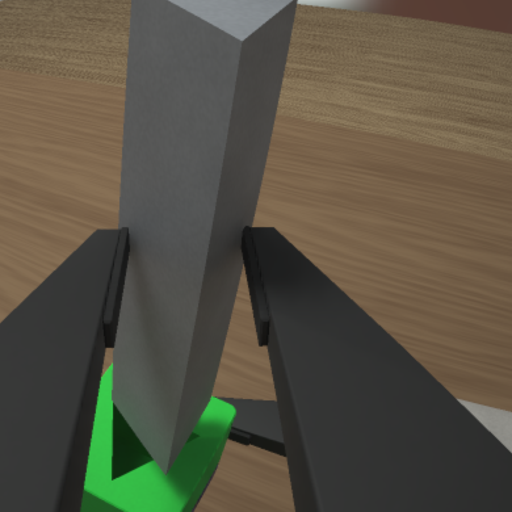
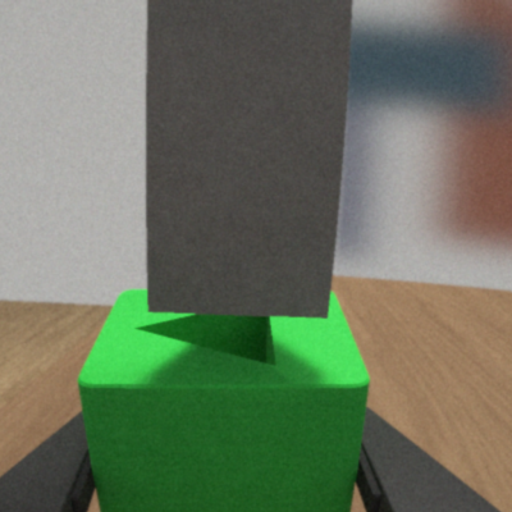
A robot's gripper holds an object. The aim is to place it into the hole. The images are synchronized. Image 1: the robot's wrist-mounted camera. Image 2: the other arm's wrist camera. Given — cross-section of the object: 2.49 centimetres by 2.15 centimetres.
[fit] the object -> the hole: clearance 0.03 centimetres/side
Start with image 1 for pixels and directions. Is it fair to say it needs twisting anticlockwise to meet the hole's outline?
No
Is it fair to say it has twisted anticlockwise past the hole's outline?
Yes
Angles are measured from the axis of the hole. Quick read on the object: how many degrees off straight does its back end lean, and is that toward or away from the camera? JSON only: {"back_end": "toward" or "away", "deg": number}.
{"back_end": "away", "deg": 3}
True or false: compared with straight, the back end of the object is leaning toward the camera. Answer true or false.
false
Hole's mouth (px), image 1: (141, 435)
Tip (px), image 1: (162, 424)
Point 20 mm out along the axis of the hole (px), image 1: (145, 396)
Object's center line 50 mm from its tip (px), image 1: (184, 282)
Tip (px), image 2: (237, 296)
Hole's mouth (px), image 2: (224, 327)
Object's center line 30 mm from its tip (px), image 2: (245, 90)
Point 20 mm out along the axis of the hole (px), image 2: (223, 205)
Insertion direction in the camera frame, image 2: [0.02, 0.90, 0.44]
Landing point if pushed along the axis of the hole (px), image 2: (237, 339)
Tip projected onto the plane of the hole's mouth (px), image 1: (160, 437)
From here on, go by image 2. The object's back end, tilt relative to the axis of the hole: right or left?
Right
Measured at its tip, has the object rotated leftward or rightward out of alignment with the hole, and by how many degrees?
Leftward, 3°
